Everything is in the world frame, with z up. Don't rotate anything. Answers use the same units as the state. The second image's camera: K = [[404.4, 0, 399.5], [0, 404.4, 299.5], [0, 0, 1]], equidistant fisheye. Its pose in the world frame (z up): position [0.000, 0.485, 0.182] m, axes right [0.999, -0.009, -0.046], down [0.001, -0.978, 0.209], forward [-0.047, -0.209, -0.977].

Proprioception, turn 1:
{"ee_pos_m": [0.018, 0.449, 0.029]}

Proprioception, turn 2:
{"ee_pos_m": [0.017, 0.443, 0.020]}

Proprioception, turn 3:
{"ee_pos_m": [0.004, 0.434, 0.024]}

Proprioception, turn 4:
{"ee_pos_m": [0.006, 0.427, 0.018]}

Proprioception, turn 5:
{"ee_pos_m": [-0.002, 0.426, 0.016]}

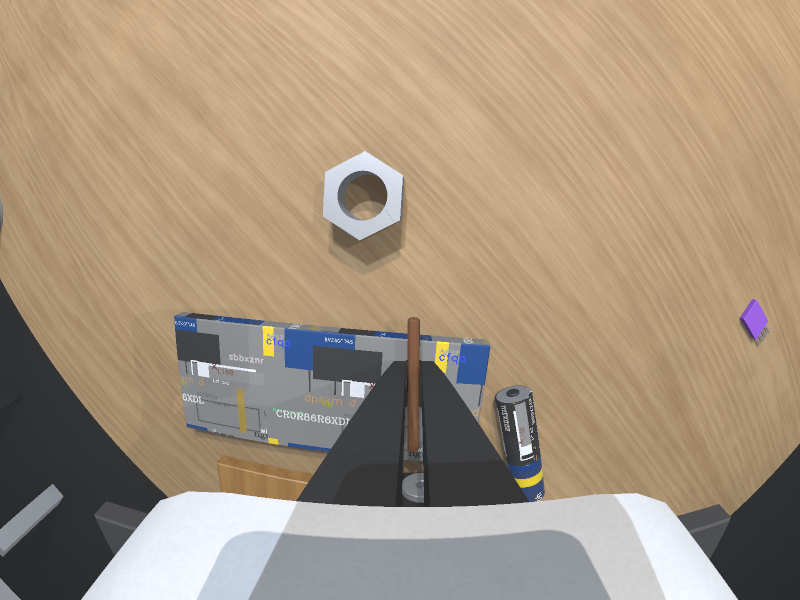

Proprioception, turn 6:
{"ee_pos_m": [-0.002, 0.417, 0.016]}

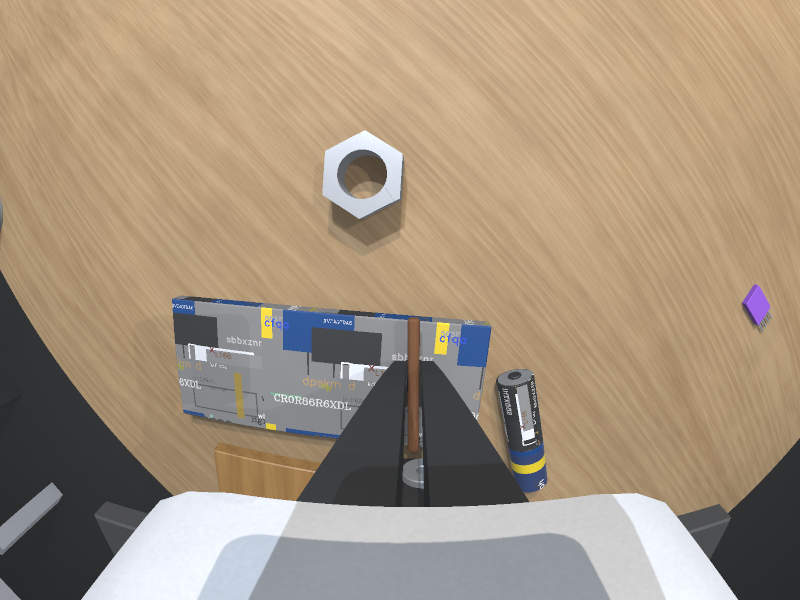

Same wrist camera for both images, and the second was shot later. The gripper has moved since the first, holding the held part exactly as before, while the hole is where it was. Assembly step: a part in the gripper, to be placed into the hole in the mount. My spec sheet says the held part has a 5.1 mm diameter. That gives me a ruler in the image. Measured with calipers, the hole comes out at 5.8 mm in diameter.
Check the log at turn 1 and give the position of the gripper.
[0.018, 0.449, 0.029]
